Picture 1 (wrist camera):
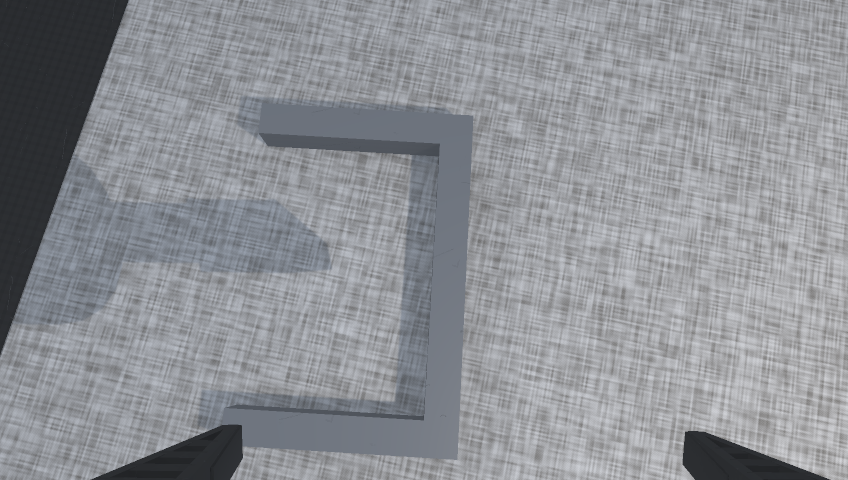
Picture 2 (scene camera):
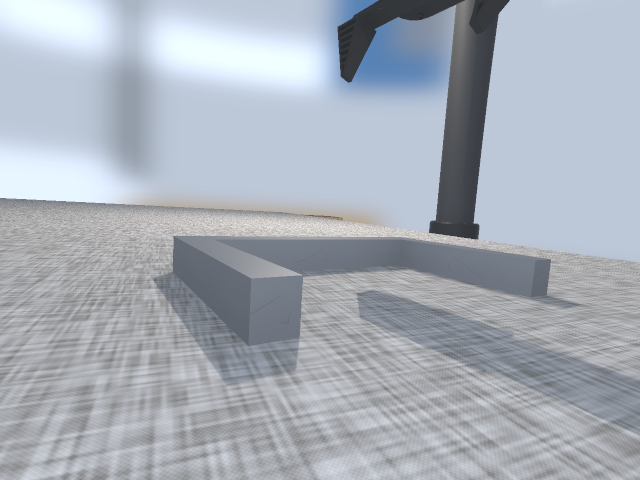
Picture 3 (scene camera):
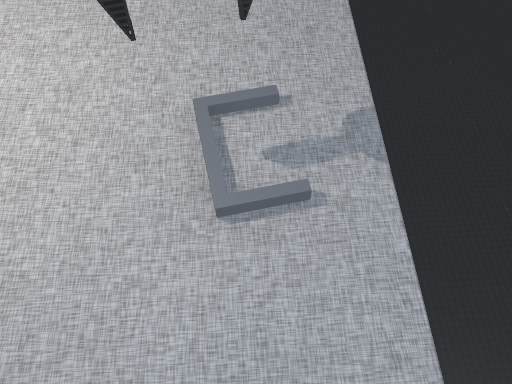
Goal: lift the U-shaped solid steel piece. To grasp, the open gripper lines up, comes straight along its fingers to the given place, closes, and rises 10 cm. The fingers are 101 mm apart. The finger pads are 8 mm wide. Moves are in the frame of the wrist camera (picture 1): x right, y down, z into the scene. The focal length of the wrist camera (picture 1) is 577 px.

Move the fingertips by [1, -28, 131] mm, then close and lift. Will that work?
Yes

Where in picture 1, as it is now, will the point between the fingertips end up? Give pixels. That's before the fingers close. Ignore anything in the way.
[445, 280]

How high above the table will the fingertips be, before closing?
10 mm

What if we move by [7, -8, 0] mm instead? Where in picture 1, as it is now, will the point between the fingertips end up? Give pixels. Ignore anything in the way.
[493, 408]

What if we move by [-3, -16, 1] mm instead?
[447, 373]

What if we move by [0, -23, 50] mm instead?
[452, 314]

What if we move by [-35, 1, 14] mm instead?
[322, 429]

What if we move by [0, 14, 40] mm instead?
[454, 444]

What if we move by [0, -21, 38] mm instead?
[454, 327]

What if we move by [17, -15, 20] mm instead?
[521, 362]
